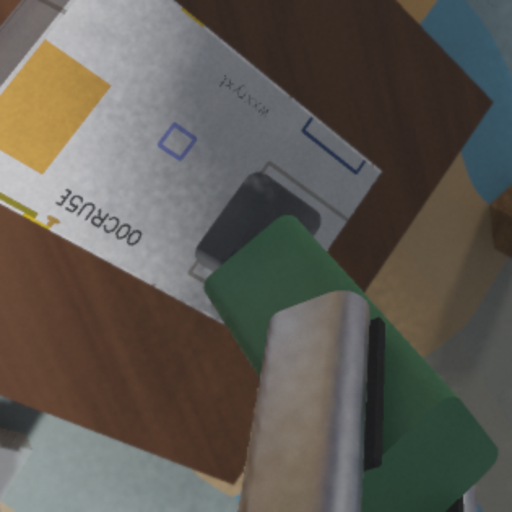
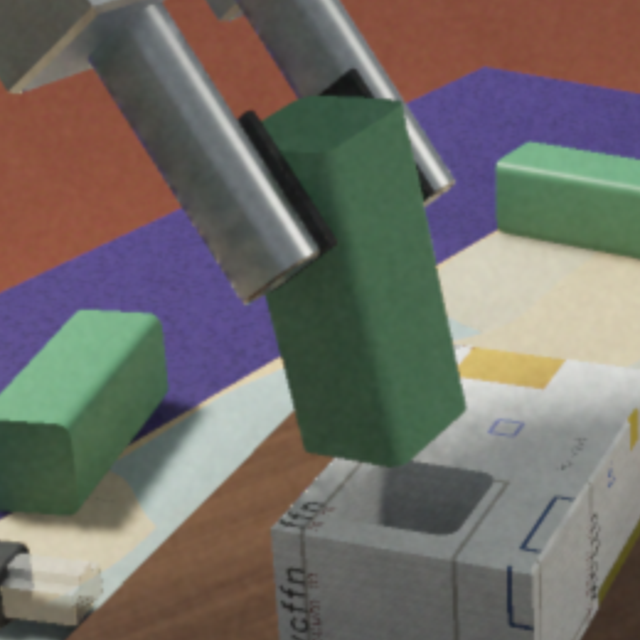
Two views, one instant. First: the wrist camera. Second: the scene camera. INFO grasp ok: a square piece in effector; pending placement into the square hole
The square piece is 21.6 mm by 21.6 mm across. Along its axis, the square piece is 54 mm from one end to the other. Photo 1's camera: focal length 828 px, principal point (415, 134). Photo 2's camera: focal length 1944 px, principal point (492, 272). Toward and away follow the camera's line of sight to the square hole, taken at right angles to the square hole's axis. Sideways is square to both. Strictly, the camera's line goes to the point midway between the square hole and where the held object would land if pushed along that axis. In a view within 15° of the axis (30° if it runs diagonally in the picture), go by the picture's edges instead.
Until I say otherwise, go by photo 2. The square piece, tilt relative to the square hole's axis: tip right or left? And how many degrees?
right, 9°

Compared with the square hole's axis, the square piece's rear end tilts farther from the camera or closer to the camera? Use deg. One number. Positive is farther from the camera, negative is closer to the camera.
0

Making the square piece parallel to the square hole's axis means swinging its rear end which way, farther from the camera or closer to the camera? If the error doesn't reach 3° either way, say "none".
none

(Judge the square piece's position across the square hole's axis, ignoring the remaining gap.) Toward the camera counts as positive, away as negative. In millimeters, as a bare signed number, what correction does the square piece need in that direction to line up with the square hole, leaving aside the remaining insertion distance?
1.9

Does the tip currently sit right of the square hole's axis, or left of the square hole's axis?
left

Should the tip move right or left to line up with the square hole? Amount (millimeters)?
right, 4.5 mm

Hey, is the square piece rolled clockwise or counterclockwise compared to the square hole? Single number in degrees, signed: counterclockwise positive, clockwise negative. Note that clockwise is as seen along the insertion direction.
-13

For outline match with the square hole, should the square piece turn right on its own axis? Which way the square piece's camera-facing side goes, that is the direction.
yes
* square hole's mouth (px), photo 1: (261, 236)
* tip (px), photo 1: (273, 279)
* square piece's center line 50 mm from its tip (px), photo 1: (408, 455)
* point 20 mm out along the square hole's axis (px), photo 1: (307, 273)
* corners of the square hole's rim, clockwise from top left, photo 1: (254, 165), (326, 217), (266, 303), (188, 257)
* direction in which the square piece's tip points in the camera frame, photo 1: [-0.53, -0.39, 0.75]
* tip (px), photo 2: (385, 427)
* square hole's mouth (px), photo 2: (416, 495)
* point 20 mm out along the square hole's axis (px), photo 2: (411, 388)
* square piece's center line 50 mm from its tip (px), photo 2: (320, 149)
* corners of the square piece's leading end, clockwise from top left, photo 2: (296, 451), (372, 388), (474, 404), (400, 469)
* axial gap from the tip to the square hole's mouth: 12.1 mm
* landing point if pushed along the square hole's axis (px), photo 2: (388, 491)
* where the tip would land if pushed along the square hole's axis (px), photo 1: (247, 256)
